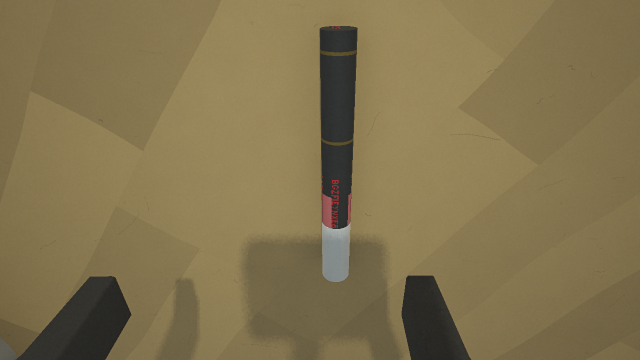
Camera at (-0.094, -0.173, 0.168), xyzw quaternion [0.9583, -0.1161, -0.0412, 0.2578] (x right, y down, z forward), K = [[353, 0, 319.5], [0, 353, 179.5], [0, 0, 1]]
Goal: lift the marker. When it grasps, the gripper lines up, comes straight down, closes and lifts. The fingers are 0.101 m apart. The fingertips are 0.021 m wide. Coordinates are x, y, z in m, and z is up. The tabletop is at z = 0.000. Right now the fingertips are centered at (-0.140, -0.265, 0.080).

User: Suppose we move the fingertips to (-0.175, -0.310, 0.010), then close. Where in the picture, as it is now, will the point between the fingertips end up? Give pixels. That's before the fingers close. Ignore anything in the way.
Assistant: (250, 264)

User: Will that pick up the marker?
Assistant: No

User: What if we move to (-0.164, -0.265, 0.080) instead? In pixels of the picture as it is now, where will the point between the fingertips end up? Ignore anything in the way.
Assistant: (202, 306)

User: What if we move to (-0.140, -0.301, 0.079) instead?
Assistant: (291, 354)
